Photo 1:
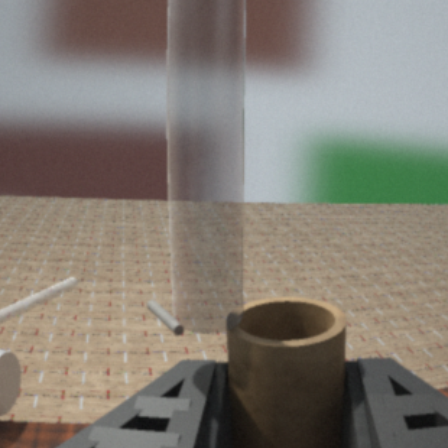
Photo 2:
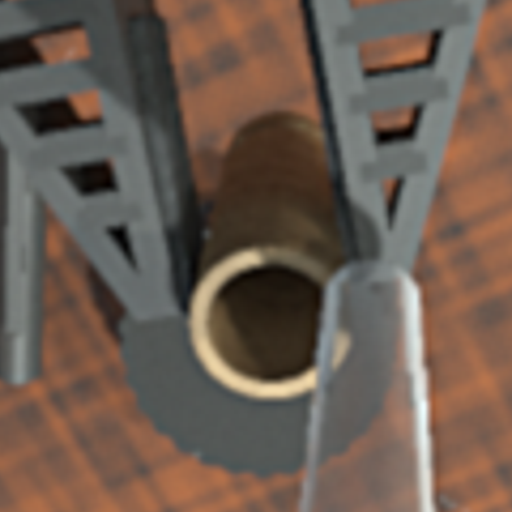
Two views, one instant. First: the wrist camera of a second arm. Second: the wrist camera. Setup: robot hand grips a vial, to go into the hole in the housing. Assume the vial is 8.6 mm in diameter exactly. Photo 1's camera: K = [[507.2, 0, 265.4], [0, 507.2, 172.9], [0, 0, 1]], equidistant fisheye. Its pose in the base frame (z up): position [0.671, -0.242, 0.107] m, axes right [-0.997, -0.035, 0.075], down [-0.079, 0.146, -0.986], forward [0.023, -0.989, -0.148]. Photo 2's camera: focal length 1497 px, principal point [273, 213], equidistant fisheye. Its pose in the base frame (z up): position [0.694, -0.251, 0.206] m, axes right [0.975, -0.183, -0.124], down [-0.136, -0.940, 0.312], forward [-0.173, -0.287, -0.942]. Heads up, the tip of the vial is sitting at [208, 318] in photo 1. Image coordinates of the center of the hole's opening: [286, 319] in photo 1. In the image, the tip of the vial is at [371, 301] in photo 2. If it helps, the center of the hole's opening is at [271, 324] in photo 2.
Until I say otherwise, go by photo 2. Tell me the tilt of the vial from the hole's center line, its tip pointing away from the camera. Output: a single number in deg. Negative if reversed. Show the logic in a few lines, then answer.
If it were straight, the vial would be seen about 21° from end-on
It's seen about 19° from end-on
Its rear end leans 21 - 19 = 2° nearer to the camera, so its tip points further from the camera
Answer: 2
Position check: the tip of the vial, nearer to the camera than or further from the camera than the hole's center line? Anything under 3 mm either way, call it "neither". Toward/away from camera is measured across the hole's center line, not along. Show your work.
Photo 2: tip at [371, 301], hole at [271, 324]
Photo 1: tip at [208, 318], hole at [286, 319]
Let g be the gap along the axis, d the offset away from photo 2's camera, and s the offset to the right in photo 2
s ≈ 9.2 mm
In photo 2 it looks -2.8 mm out along the axis: 0.38 g + 0.92 d - 0.08 s = -2.8
In photo 1 it looks 0.0 mm out along the axis: 0.91 g + 0.4 d + 0.07 s = 0.0
Solving: g = 0.3 mm, d = -2.4 mm
Answer: neither
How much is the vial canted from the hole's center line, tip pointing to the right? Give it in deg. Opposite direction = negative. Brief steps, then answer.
Tip at [371, 301]
30 mm back along its center line: [368, 440]
If it were straight, that would be at [385, 452]
The difference has a component of 17.2 px to the left
At about 13.89 px/mm, that's 17.2 / 13.89 = 1.2 mm
Its rear end leans asin(1.2 / 30) = 2° that way, so its tip points to the right
Answer: 2
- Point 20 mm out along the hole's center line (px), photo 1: [284, 155]
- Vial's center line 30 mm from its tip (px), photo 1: [206, 65]
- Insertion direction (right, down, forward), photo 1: [0.02, 0.99, 0.13]
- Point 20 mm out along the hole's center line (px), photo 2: [263, 419]
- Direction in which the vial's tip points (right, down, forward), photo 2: [0.07, -0.28, 0.96]
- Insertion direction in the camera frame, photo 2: [0.03, -0.31, 0.95]
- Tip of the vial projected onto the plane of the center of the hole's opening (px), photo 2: [371, 299]
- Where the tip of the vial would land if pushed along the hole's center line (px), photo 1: [208, 321]
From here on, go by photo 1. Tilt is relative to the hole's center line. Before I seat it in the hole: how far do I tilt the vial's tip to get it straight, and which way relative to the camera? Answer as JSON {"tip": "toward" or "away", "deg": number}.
{"tip": "toward", "deg": 2}
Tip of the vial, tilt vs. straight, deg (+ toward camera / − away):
-2°
